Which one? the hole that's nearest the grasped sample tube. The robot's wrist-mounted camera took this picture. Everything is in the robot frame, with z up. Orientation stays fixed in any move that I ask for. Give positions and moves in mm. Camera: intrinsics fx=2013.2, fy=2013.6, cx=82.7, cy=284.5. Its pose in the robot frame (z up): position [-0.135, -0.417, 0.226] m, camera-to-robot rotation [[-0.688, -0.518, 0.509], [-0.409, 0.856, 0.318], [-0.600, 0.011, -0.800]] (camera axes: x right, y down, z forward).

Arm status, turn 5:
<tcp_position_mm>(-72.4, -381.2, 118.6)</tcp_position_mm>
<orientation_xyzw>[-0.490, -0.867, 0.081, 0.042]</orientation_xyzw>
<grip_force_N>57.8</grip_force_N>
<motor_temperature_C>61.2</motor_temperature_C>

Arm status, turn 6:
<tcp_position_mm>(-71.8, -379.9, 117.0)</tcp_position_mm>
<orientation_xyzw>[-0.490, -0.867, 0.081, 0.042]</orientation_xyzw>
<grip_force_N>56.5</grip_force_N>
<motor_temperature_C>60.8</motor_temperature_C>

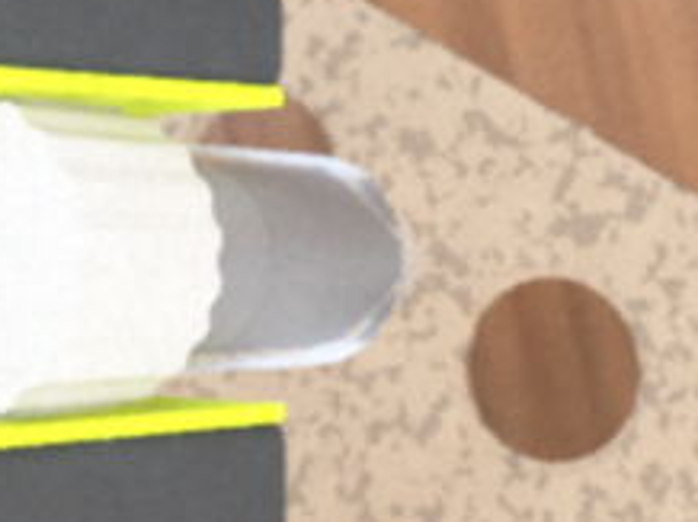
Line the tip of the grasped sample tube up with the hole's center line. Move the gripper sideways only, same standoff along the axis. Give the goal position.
(-78.2, -372.6, 117.0)

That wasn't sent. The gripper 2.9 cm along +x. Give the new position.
(-42.8, -379.9, 117.0)

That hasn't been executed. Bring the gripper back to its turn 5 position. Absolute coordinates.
(-72.4, -381.2, 118.6)
